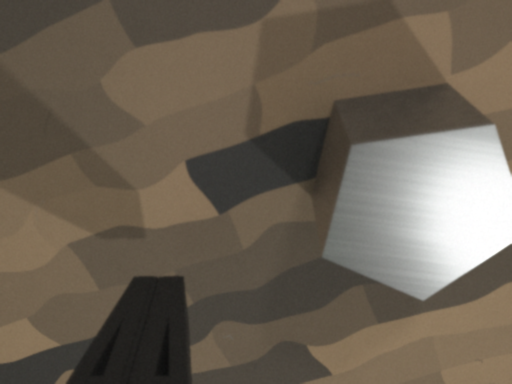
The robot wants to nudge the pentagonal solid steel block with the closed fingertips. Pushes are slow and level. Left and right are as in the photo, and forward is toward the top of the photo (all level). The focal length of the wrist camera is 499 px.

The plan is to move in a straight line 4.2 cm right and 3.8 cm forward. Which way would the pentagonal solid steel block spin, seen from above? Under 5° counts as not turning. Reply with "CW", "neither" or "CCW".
CW

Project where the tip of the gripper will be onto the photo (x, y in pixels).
(364, 145)

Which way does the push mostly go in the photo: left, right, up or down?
right

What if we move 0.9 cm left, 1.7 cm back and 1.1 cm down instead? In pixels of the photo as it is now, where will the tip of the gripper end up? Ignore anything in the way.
(139, 320)
